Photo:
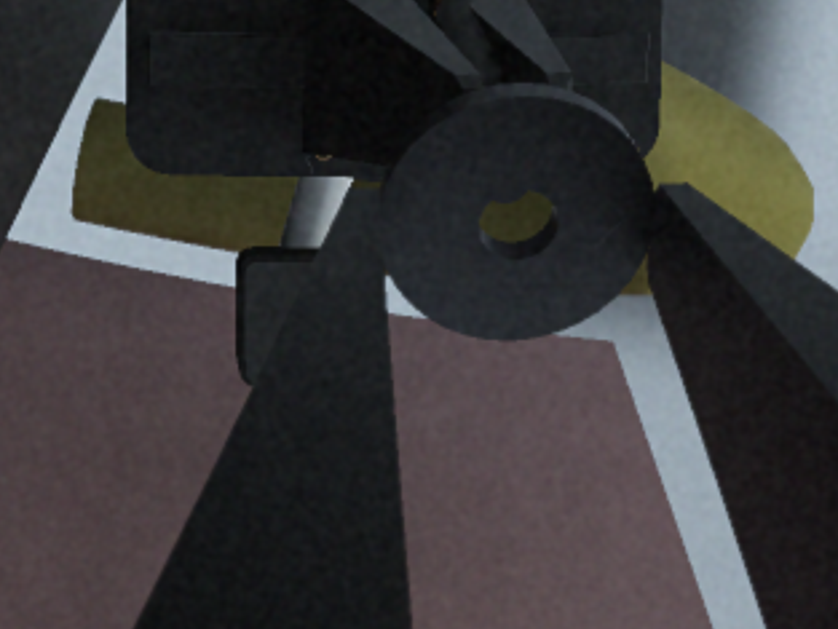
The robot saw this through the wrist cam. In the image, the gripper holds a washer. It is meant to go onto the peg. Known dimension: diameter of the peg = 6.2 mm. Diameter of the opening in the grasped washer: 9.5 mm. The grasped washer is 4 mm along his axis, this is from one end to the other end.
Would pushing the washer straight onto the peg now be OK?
Yes. It's lined up and straight, so guide it straight on.

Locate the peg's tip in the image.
[506, 181]

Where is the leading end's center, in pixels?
[513, 208]

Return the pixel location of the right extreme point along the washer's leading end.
[644, 169]

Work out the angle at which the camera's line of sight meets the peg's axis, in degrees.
27

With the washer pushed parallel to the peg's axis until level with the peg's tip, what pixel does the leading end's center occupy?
[506, 181]

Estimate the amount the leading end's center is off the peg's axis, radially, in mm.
0.0
